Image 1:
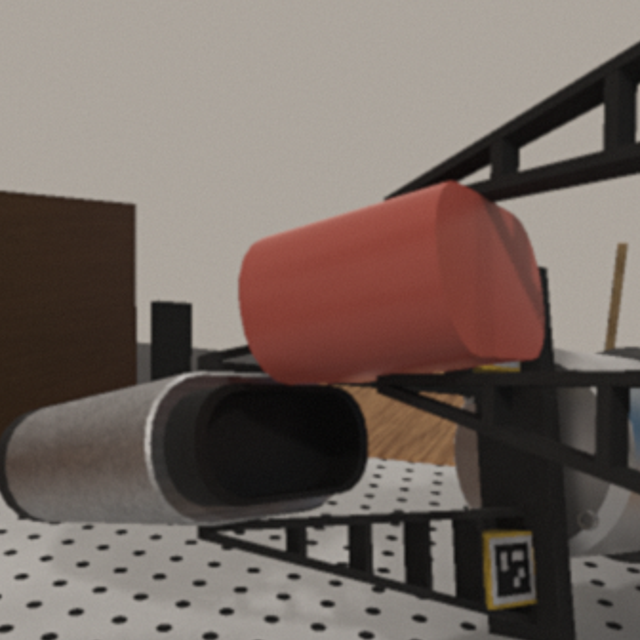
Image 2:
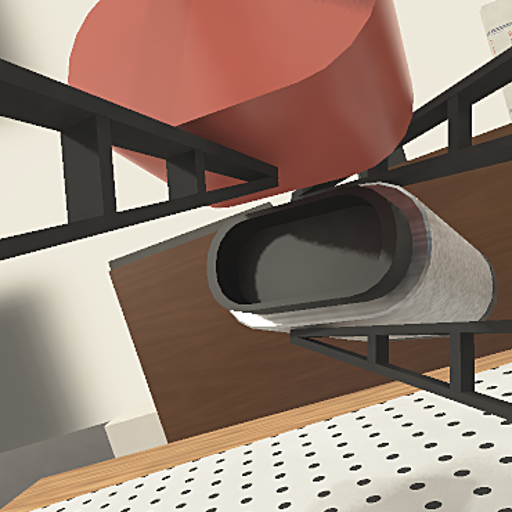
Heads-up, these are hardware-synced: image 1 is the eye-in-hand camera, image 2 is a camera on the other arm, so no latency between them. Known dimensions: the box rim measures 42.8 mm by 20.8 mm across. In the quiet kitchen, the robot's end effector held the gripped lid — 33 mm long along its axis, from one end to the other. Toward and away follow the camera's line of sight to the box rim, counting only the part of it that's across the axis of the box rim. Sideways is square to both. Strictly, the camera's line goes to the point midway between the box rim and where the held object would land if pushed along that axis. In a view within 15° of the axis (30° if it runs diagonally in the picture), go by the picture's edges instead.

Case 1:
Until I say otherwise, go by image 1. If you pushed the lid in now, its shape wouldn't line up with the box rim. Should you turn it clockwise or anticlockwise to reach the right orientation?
Turn it clockwise.
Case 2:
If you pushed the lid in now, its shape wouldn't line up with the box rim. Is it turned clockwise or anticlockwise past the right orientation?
It's turned anticlockwise past it.
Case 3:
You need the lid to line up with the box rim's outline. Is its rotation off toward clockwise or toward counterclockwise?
It's off toward counterclockwise.
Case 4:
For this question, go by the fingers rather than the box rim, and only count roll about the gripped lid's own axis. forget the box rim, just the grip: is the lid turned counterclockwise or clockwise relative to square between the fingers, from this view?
counterclockwise
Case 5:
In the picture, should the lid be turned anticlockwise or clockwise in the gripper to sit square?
clockwise
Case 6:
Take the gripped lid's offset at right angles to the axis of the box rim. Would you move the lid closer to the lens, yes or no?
Yes
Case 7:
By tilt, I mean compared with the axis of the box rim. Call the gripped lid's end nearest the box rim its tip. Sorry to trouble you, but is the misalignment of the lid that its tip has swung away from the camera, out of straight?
No
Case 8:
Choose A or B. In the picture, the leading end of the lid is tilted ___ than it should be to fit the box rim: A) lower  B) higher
B
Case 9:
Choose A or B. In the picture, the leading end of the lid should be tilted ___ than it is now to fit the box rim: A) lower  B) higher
A
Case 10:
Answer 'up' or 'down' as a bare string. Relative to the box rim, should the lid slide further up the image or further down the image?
down
